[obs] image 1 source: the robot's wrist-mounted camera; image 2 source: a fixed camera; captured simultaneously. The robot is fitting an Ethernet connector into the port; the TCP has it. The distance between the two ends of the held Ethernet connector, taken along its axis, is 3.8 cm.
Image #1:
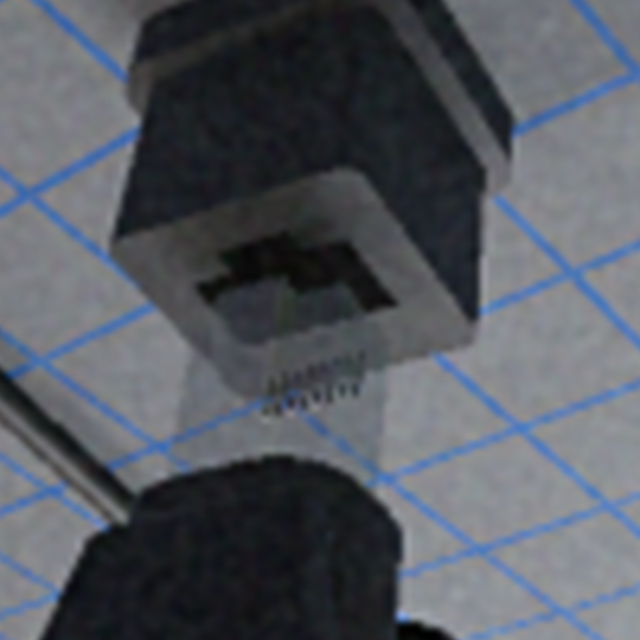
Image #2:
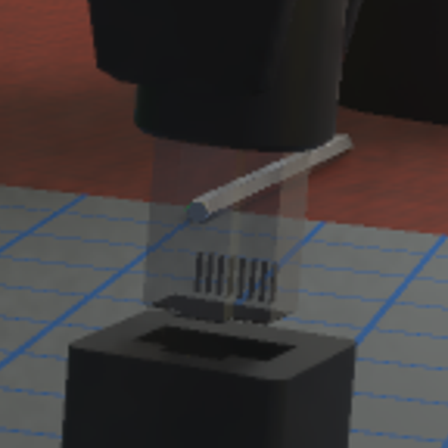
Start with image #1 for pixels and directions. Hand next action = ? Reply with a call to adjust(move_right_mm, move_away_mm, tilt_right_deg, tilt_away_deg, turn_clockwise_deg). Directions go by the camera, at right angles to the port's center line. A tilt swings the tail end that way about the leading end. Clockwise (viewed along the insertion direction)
adjust(-0.2, -0.3, 0, 0, 0)
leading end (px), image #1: x=292, y=331
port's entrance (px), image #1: x=294, y=295
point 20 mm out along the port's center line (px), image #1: x=258, y=546
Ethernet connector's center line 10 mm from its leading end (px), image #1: x=275, y=453
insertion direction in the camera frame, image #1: [0.02, -0.75, 0.66]
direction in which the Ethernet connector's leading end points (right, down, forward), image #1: [0.02, -0.75, 0.66]
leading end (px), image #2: x=219, y=309
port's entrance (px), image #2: x=215, y=343
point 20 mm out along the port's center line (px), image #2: x=234, y=111
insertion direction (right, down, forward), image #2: [-0.09, 0.99, 0.14]
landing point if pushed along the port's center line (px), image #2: x=217, y=342
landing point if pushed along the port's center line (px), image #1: x=297, y=298
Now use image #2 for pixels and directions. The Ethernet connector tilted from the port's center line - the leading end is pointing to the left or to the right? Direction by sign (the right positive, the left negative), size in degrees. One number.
0
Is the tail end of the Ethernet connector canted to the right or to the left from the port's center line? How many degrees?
0°
